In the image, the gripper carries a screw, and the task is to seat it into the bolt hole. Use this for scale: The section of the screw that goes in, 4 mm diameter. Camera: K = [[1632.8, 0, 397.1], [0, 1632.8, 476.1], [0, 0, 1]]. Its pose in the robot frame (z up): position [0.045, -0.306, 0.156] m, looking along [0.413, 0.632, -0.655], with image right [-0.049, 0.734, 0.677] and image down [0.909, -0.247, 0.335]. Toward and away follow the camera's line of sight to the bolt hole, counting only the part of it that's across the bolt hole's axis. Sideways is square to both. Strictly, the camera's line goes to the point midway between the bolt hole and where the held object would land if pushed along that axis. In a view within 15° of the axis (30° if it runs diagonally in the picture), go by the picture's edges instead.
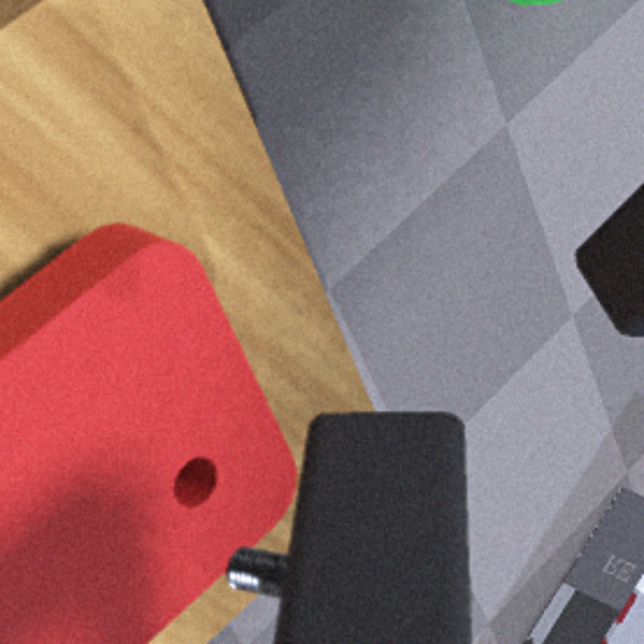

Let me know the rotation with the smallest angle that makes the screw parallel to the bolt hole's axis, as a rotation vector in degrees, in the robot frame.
[11, 10, 0]
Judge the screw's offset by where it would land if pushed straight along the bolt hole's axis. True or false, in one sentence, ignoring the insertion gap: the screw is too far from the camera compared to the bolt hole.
False, it is not too far from the camera.
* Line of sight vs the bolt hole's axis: 42.9°
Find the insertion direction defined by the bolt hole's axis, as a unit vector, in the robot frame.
[0.00, 0.00, -1.00]
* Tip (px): (239, 567)
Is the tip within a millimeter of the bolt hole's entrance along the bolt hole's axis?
No
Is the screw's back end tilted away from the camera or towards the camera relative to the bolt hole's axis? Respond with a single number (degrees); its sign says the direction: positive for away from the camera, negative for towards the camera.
2.5
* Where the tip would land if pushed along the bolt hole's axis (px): (142, 508)
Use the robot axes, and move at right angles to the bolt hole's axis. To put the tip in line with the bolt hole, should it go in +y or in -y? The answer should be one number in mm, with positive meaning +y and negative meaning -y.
6.2
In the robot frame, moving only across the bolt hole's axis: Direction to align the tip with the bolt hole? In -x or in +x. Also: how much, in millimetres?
1.1 mm -x
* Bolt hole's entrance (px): (195, 482)
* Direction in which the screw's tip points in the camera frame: [-0.81, -0.12, 0.58]
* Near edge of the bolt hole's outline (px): (178, 471)
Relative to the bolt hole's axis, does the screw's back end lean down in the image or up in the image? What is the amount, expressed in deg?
14.8° up
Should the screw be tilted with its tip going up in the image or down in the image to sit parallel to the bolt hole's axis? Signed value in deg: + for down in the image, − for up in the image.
-14.8
